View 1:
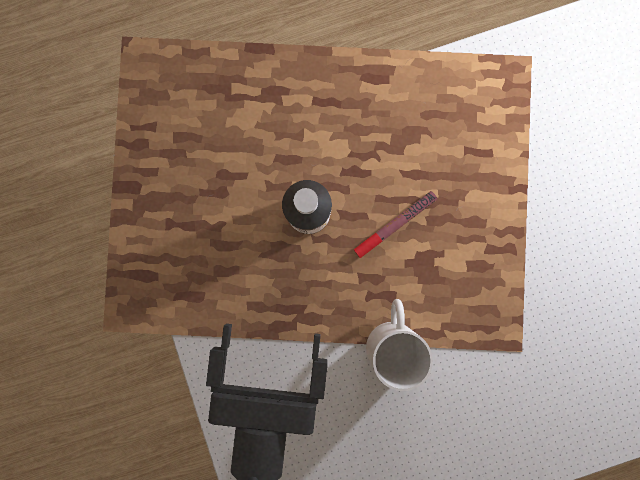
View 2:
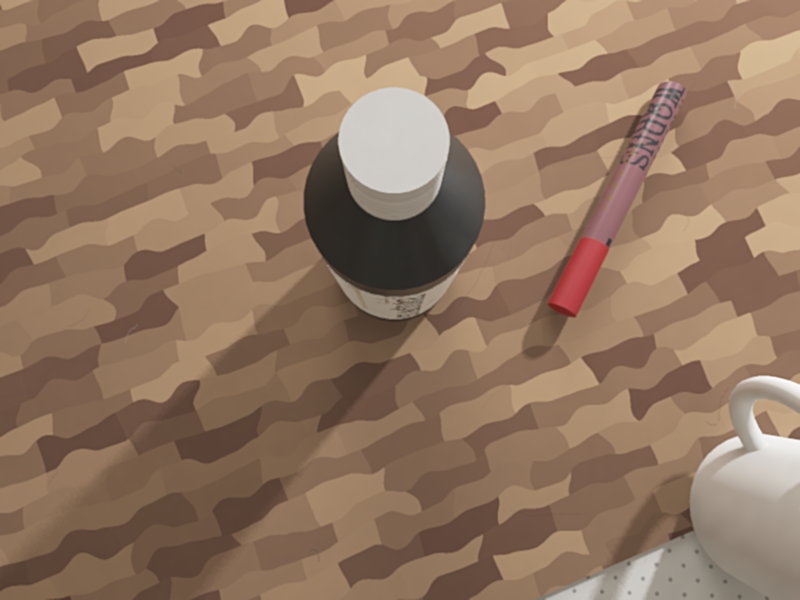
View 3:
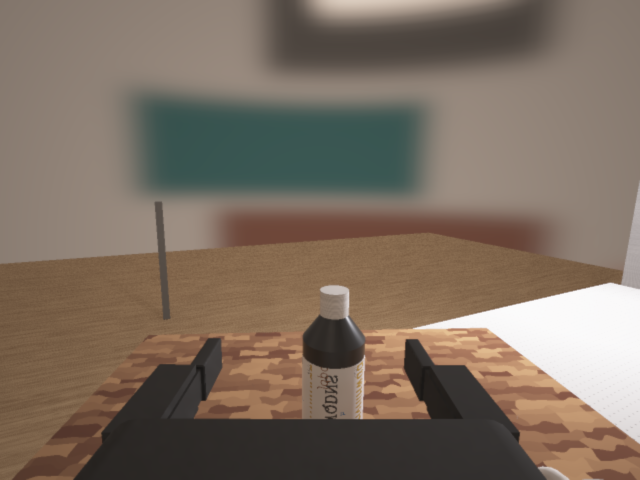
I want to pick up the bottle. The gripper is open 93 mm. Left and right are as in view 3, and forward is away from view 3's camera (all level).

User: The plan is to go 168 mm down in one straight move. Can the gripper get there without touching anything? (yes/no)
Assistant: no
